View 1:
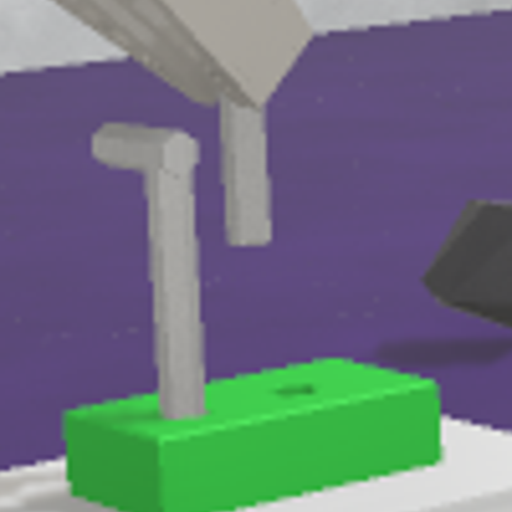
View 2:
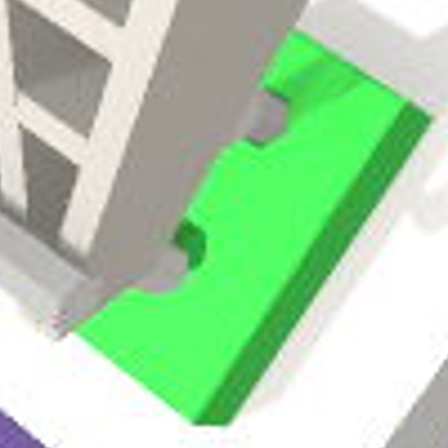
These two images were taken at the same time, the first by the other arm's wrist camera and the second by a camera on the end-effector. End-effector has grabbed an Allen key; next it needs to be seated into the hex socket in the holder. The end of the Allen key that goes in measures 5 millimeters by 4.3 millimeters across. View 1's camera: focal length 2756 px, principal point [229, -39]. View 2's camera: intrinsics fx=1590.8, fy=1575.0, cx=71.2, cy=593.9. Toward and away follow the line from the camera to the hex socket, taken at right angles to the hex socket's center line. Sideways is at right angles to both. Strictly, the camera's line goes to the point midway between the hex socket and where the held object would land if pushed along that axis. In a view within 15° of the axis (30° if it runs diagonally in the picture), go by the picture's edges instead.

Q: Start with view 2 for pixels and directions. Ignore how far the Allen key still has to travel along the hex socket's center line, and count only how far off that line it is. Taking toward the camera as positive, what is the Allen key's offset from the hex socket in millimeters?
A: 7 mm
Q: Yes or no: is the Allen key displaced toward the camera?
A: Yes
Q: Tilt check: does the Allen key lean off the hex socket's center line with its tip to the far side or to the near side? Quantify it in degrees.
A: 0.0°
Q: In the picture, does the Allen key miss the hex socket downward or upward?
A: It misses downward in the picture.
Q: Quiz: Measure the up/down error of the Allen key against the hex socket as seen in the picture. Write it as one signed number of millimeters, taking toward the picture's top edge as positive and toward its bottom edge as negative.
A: -2 mm
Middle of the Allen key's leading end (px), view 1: [249, 243]
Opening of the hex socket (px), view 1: [294, 390]
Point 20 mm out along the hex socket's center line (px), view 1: [283, 212]
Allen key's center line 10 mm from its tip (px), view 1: [244, 156]
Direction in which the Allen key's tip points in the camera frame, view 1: [0.06, 1.00, 0.06]
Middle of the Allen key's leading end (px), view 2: [167, 268]
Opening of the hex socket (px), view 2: [181, 247]
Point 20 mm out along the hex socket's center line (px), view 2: [86, 218]
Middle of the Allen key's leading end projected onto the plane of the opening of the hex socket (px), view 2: [236, 287]
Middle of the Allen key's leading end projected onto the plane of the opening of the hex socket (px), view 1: [257, 380]
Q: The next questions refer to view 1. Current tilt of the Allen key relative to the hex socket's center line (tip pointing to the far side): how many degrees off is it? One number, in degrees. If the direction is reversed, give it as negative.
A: 0.0
